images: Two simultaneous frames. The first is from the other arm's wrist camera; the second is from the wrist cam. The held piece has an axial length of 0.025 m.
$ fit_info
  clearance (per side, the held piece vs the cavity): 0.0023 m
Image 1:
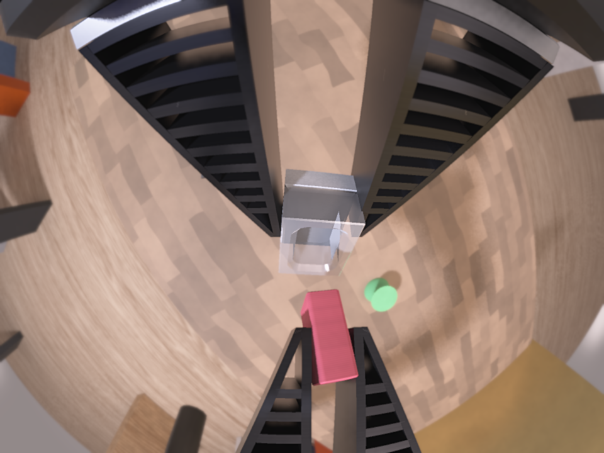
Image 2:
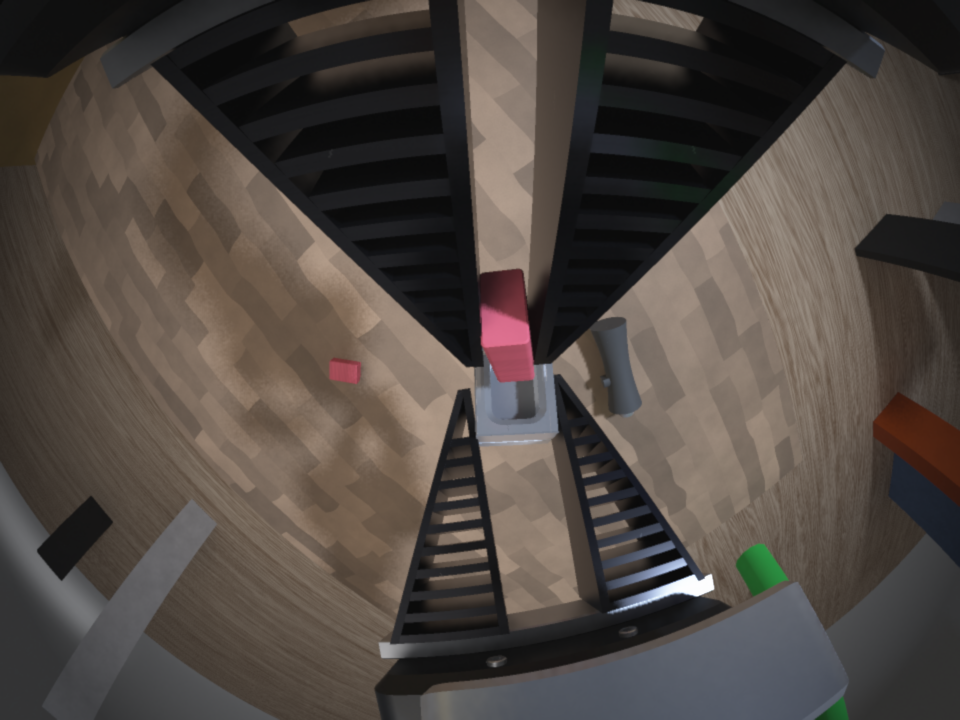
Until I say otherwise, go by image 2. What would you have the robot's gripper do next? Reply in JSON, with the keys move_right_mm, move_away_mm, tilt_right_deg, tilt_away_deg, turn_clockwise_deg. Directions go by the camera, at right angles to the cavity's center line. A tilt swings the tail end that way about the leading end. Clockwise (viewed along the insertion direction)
{"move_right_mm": 1.3, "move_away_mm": -3.5, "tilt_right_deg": 7, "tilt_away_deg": 2, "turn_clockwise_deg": 0}
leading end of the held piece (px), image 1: [318, 301]
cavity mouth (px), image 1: [316, 252]
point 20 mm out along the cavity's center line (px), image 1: [318, 311]
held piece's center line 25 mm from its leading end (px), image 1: [333, 381]
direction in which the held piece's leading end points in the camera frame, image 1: [-0.15, -0.78, 0.61]
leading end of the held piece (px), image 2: [514, 350]
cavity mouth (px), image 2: [514, 381]
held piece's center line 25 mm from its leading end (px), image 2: [502, 305]
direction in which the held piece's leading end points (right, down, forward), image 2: [0.16, 0.31, 0.94]
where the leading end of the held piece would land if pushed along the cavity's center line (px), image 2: [511, 369]
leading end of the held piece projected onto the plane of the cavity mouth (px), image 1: [316, 258]

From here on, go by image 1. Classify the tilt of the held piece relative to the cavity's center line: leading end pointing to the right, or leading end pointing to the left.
left

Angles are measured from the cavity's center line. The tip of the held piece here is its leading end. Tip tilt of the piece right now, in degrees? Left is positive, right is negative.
+8°
